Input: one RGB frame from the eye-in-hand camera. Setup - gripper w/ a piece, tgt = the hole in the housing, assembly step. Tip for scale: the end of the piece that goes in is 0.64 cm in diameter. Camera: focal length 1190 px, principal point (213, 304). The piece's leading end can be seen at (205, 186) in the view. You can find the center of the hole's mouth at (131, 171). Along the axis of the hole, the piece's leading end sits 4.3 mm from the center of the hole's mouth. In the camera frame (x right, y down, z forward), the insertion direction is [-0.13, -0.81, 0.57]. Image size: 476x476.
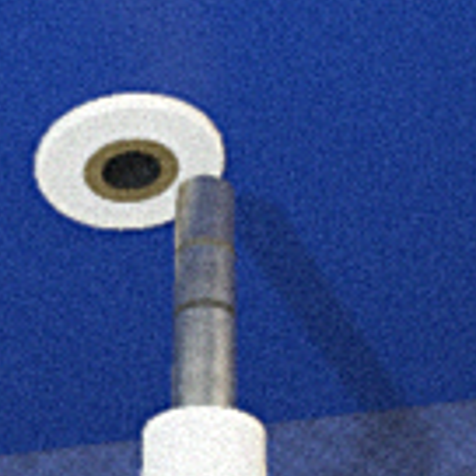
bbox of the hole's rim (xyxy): [100, 150, 161, 191]
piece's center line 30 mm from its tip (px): (204, 435)
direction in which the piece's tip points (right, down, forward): [0.00, -0.85, 0.53]
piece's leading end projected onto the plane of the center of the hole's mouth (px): (200, 156)

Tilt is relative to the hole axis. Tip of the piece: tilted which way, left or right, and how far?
8° to the right

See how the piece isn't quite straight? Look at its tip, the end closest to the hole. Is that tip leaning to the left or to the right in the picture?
Right

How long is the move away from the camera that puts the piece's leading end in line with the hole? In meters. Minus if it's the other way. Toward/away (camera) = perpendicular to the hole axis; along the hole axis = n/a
0.001

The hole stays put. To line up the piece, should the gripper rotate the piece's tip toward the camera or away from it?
Rotate the tip 2° away from the camera.
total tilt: 8 degrees
